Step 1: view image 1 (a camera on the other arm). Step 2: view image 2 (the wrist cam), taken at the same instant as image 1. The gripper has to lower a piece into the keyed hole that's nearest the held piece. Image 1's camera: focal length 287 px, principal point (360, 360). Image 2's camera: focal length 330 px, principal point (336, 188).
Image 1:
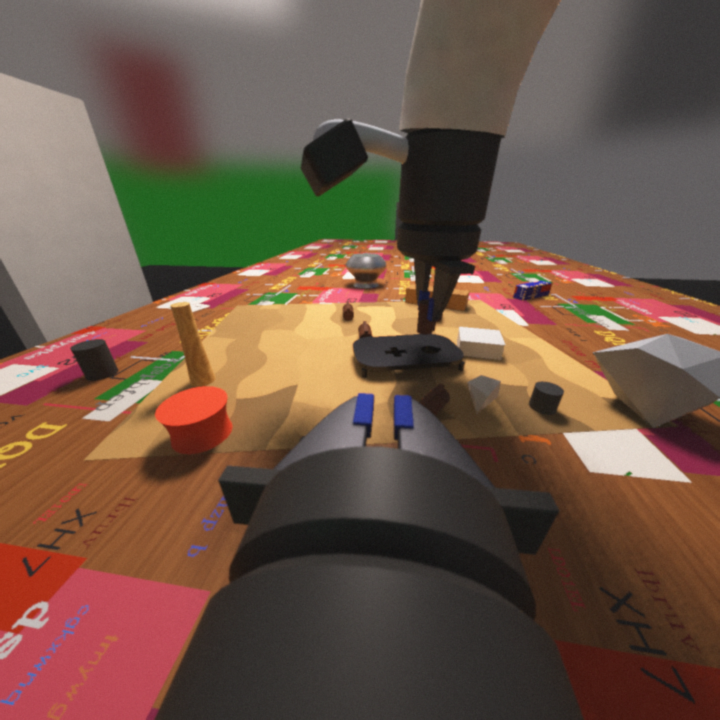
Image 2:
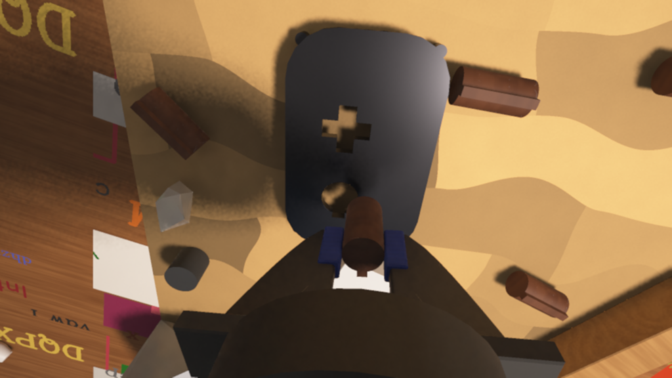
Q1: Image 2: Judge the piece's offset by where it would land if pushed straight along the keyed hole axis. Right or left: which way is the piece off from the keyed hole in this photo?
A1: It's off to the right.

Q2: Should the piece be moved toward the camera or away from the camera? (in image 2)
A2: away from the camera

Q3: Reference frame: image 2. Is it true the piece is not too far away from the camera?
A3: Yes

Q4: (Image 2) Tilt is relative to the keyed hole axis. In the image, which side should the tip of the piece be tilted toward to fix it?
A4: Left

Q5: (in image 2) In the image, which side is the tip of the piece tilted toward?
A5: Right

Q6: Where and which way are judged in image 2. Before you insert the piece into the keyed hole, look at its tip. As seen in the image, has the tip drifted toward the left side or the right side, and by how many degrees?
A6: The right side, 2 degrees

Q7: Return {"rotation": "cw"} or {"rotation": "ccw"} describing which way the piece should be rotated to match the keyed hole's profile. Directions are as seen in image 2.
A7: {"rotation": "cw"}
